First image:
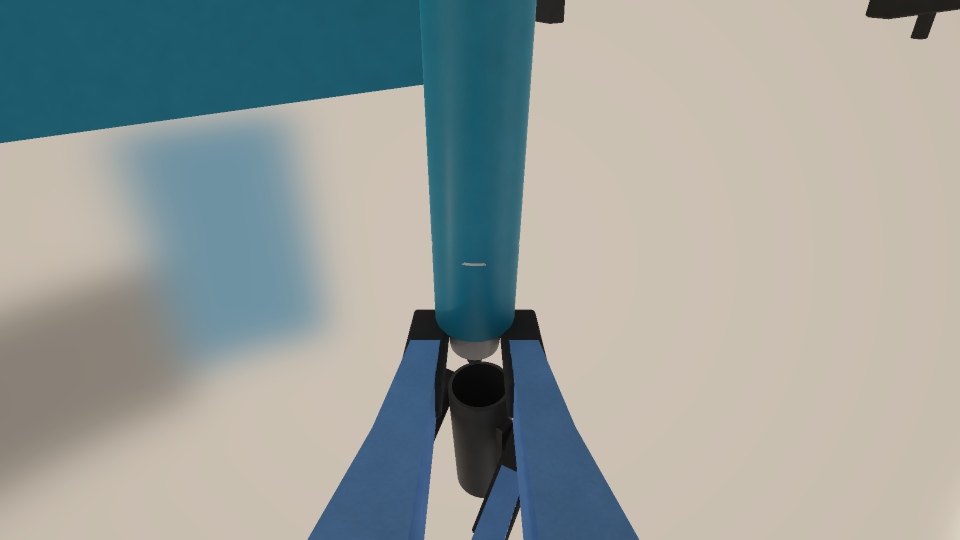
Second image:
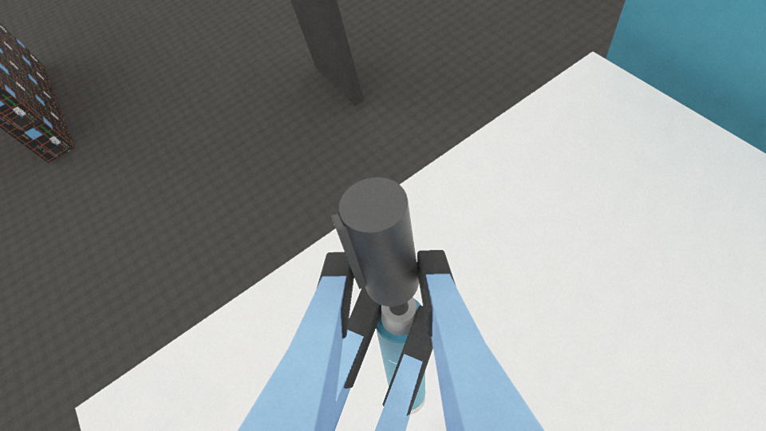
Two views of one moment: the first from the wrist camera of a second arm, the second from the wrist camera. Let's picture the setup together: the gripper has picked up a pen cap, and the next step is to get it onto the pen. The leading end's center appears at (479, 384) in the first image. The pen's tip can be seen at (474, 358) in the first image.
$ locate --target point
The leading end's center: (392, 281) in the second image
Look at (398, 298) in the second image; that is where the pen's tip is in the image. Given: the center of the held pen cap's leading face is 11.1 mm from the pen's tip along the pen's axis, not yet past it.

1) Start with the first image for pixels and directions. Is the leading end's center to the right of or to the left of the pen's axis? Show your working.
Leading end at (479, 384), pen at (474, 358)
Gap along the axis ≈ 11.1 mm
Pushed straight on, it lands at (480, 358)
Its miss has a component of 5.8 px to the right
Scale that way ≈ 3.67 px/mm
Offset = 5.8 / 3.67 = 1.6 mm
=> Right

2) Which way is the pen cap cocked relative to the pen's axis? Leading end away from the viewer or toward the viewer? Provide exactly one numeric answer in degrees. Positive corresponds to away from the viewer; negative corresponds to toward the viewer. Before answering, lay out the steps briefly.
Leading end at (479, 384)
30 mm back along its center line: (483, 447)
If it were straight, that would be at (478, 445)
The difference has a component of 2.5 px toward the viewer
At about 2.78 px/mm, that's 2.5 / 2.78 = 0.9 mm
Its rear end leans asin(0.9 / 30) = 2° that way, so its leading end points away from the viewer
=> 2

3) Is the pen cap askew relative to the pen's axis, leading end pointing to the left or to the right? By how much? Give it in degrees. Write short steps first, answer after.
Leading end at (479, 384)
30 mm back along its center line: (483, 447)
If it were straight, that would be at (478, 445)
The difference has a component of 4.8 px to the right
At about 3.14 px/mm, that's 4.8 / 3.14 = 1.5 mm
Its rear end leans asin(1.5 / 30) = 3° that way, so its leading end points to the left
=> 3 degrees left

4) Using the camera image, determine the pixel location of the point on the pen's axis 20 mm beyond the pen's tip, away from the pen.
(474, 403)

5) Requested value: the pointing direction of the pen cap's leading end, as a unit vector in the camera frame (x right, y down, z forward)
[-0.03, -0.80, -0.59]

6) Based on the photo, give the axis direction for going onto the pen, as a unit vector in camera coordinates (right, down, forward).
[0.02, -0.79, -0.62]

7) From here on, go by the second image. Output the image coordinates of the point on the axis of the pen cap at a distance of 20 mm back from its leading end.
(384, 250)

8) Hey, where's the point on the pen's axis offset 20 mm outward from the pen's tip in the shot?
(395, 270)

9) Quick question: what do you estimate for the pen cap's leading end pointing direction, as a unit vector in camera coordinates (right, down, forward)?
[0.12, 0.61, 0.78]

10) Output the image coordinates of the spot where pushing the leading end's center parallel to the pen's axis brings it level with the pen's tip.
(394, 296)
